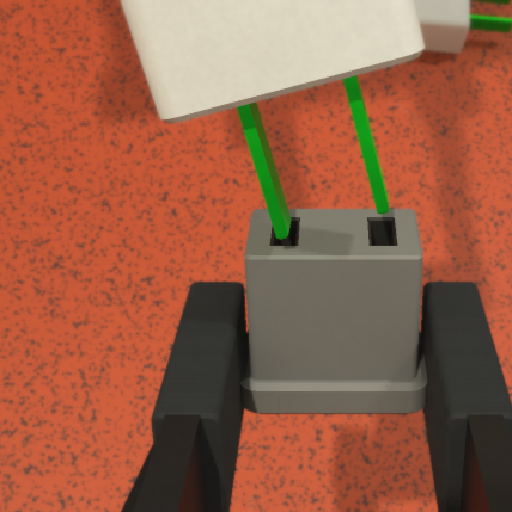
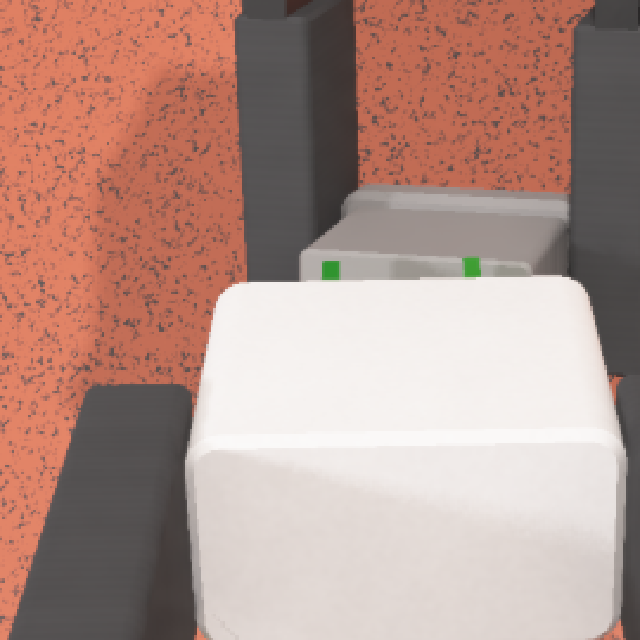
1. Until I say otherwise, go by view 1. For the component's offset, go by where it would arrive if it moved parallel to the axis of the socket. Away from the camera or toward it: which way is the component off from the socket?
toward
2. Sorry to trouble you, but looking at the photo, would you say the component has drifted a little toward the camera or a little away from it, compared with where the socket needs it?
toward
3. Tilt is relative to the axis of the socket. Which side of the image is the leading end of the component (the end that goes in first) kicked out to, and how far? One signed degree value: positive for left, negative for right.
-15°
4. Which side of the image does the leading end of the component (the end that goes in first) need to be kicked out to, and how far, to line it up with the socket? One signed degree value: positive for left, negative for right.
15°
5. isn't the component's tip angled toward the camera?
yes
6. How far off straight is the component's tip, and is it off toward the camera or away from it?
8°, toward the camera
